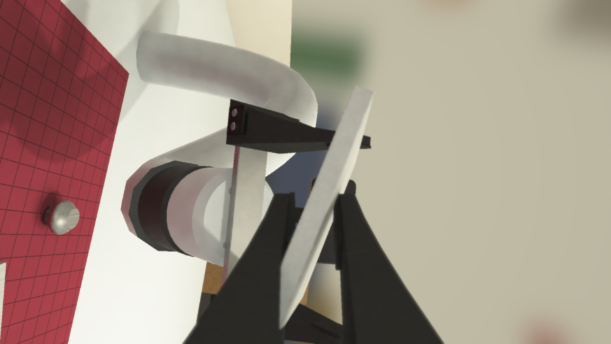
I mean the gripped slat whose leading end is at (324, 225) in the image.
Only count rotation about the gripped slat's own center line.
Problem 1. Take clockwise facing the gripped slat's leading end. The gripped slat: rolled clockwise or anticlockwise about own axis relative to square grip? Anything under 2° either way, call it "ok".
Anticlockwise
